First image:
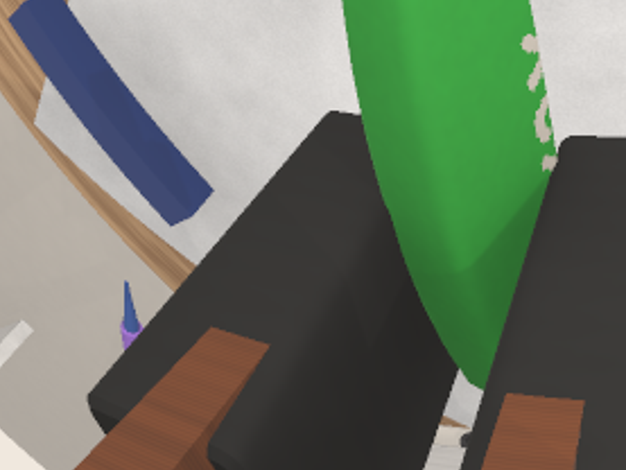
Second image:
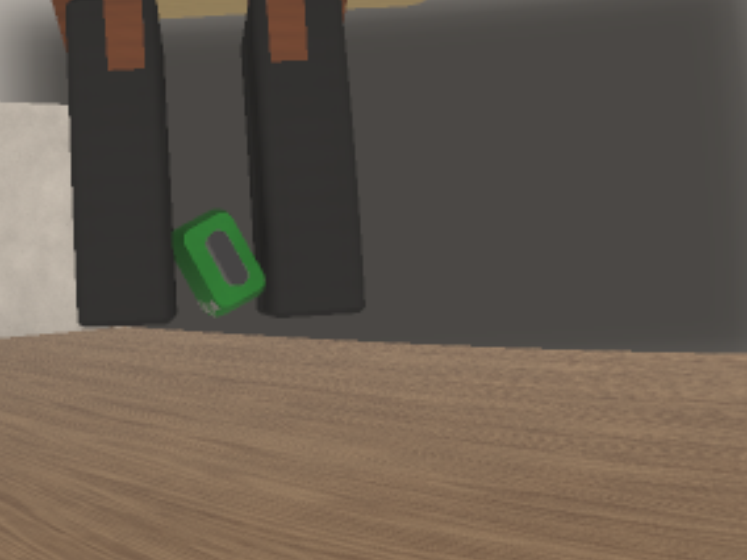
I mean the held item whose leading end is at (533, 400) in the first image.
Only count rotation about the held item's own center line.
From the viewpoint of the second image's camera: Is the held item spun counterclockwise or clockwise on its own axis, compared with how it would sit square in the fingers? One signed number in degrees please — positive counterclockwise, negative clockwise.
26
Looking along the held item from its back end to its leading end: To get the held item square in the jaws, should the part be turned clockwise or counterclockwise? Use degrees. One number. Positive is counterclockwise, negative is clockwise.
26
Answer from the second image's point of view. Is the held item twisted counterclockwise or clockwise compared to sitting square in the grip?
counterclockwise
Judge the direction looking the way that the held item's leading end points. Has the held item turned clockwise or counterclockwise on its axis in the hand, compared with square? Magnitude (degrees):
clockwise, 26°
